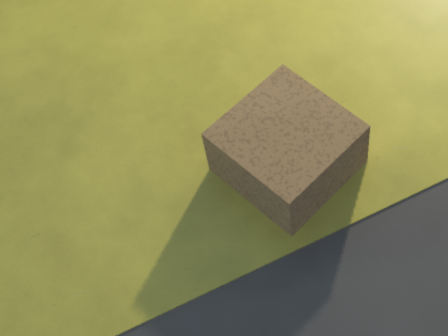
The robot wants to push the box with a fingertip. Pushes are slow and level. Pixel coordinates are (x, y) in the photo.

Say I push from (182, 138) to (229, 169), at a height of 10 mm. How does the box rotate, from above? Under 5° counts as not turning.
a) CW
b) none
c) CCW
c
